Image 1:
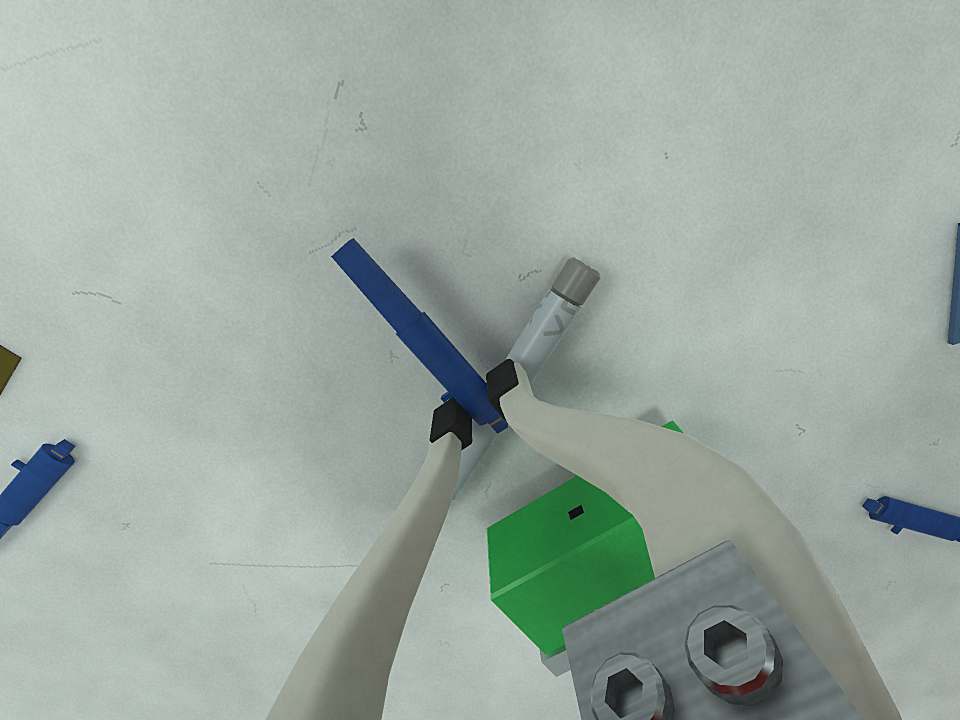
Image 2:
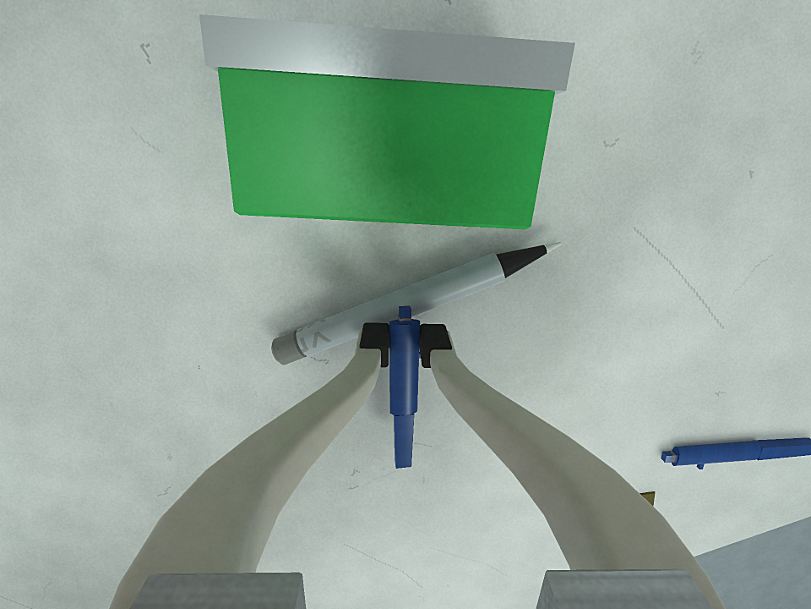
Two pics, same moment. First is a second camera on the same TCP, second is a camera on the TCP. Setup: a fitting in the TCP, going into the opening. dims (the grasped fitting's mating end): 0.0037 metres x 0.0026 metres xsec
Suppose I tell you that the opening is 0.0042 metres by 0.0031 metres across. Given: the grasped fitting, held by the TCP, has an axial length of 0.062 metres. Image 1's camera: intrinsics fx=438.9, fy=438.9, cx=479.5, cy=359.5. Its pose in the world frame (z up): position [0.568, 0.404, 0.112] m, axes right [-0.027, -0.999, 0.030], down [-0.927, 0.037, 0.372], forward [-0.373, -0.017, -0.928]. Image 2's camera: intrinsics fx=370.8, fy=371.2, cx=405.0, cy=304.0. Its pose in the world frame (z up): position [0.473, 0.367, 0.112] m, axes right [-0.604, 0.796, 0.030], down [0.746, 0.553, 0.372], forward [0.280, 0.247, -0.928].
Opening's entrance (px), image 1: [575, 512]
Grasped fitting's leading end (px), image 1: [503, 427]
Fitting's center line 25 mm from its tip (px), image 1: [445, 362]
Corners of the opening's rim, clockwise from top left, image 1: [568, 512], [581, 504], [583, 512], [570, 519]
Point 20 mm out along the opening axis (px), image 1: [536, 463]
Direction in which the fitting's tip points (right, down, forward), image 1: [0.62, 0.72, 0.31]
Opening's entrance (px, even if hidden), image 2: [398, 215]
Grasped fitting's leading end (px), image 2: [405, 307]
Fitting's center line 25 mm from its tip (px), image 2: [404, 377]
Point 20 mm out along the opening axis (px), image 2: [394, 290]
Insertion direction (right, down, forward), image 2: [0.06, -0.93, -0.37]
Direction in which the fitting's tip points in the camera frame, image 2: [0.01, -0.93, -0.37]
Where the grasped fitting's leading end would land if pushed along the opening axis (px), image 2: [410, 211]
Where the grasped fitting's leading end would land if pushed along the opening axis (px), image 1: [558, 495]

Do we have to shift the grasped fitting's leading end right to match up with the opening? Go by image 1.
Yes

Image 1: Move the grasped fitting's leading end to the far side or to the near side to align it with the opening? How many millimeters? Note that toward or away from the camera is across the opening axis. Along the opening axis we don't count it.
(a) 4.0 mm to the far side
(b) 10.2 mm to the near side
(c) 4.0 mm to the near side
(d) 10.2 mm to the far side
b

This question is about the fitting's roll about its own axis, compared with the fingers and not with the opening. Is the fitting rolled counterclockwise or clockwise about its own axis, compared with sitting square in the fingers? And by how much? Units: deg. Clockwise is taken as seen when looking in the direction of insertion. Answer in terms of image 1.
7° clockwise

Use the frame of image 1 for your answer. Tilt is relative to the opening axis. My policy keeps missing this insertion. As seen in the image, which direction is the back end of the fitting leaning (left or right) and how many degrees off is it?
Left, 2 degrees

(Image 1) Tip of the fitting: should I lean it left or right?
Left.

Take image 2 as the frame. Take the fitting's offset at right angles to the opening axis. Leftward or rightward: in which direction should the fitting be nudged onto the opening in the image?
Leftward

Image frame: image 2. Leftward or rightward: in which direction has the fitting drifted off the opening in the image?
Rightward
